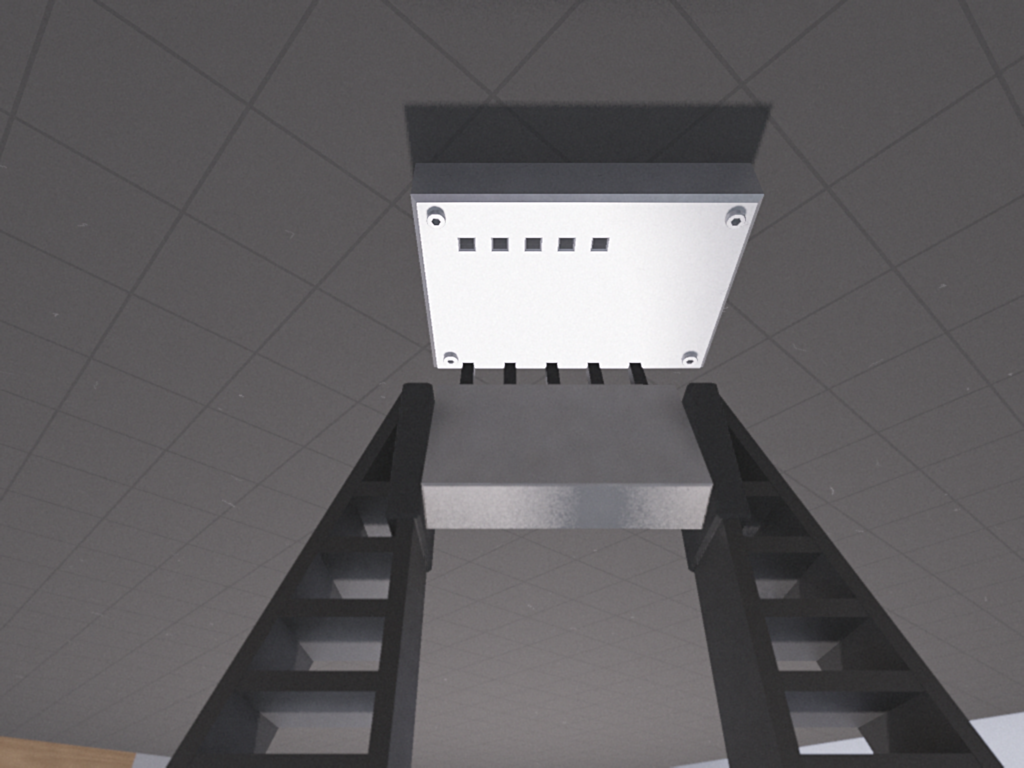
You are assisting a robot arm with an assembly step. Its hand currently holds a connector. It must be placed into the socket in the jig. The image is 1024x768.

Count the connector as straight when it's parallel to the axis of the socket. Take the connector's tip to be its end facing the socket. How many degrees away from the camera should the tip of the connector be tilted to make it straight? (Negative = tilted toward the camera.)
-17°
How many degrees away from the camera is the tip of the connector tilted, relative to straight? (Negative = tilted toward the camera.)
17°
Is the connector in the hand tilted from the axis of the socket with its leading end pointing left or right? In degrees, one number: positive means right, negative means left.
-1
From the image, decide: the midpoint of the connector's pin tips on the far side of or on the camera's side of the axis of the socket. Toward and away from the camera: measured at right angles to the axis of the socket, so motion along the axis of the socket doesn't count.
Camera's side
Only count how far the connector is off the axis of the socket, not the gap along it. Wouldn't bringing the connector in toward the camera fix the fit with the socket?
No
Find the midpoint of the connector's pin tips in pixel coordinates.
(551, 367)
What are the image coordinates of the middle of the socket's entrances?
(533, 244)
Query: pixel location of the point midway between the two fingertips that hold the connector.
(556, 416)
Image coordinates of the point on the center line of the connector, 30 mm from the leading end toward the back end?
(561, 470)
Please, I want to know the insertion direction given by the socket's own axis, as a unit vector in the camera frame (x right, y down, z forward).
[0.00, -0.77, 0.63]
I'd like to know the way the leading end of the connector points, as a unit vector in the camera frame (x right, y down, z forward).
[0.00, -0.55, 0.83]
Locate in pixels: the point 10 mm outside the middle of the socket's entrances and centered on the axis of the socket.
(534, 272)
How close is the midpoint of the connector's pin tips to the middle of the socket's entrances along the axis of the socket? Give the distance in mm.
42.8 mm
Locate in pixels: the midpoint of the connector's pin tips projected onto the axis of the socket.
(538, 382)
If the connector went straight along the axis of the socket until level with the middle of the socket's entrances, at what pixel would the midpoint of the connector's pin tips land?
(543, 228)
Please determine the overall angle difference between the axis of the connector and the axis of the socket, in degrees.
17°
